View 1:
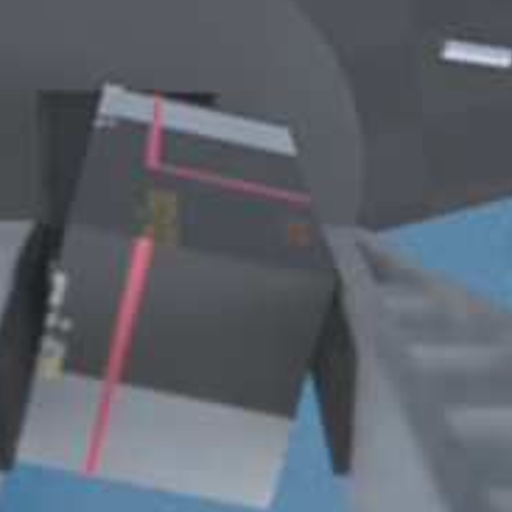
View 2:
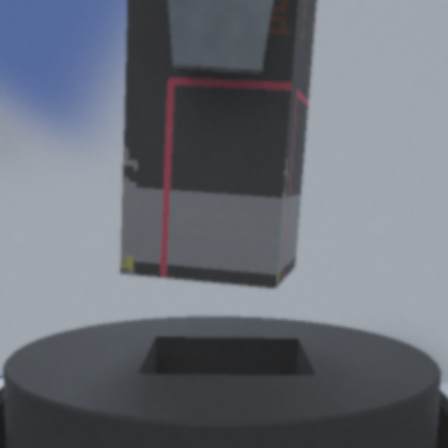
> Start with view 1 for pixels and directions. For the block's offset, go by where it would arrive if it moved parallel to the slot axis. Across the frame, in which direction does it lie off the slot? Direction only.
right

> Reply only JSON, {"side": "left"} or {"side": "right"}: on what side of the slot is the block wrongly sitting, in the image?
{"side": "right"}

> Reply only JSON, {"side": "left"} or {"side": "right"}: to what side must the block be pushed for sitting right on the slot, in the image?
{"side": "left"}

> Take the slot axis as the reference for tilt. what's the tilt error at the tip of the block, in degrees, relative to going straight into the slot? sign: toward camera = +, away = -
+2.7°

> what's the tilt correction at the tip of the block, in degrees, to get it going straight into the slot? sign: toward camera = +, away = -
-2.7°

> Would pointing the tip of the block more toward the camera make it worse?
Yes

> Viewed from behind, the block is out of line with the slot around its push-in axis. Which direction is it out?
Clockwise

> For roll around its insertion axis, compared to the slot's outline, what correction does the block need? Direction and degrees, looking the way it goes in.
Counterclockwise 12.2°

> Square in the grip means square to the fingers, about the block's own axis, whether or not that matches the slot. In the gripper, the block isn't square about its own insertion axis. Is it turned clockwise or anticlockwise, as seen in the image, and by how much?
clockwise, 12.2°

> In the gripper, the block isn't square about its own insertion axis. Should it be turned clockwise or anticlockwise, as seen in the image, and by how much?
anticlockwise, 12.2°

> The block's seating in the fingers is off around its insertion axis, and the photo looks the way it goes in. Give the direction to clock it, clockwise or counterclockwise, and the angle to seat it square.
counterclockwise, 12.2°

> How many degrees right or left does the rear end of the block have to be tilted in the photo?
2.1° right.

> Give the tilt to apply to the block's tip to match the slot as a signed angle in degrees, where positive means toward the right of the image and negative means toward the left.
-2.1°

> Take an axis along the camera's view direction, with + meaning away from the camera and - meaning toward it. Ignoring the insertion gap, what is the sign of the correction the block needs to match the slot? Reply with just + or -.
+

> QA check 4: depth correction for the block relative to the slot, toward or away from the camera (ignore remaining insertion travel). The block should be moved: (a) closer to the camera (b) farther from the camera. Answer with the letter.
b

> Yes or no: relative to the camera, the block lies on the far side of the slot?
No
